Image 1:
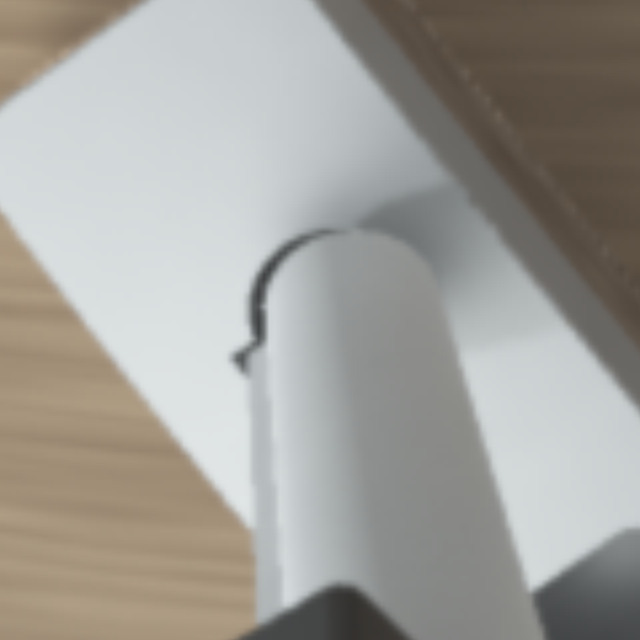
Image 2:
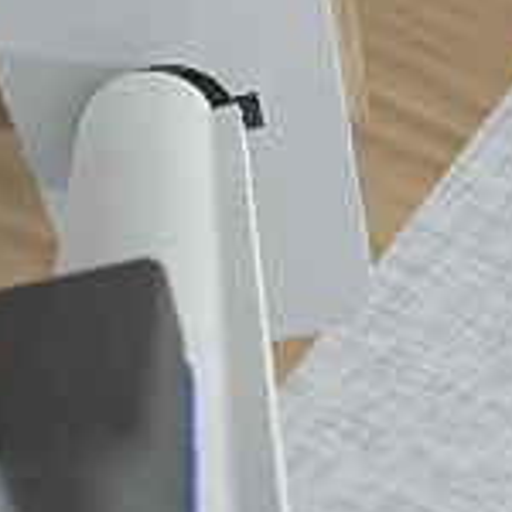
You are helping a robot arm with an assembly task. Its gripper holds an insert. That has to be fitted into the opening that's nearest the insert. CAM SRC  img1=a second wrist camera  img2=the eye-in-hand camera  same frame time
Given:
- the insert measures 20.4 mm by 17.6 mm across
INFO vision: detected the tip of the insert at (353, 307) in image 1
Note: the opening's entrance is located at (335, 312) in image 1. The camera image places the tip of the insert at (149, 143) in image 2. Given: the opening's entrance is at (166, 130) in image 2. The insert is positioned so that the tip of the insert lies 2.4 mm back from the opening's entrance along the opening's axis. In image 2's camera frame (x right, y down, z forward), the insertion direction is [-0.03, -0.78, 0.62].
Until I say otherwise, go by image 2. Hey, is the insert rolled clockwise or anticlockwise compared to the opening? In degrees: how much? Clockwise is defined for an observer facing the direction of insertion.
0 degrees
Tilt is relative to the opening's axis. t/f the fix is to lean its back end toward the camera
false
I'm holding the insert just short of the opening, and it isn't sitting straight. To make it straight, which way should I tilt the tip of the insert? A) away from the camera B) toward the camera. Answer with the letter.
B
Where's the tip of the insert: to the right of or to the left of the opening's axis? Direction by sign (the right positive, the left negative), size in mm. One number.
-2
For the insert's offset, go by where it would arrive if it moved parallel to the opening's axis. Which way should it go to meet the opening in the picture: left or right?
Right
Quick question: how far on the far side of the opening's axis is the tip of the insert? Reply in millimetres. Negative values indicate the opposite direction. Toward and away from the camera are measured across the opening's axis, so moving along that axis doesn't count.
0
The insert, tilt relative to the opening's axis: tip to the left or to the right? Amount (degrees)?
1 degree right
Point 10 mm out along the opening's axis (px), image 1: (329, 335)
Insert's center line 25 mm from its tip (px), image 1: (374, 426)
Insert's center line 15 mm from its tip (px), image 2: (147, 191)
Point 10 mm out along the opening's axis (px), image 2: (168, 179)
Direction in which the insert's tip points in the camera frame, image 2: [0.00, -0.60, 0.80]
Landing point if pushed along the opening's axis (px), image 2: (149, 132)
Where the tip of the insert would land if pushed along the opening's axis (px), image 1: (354, 302)
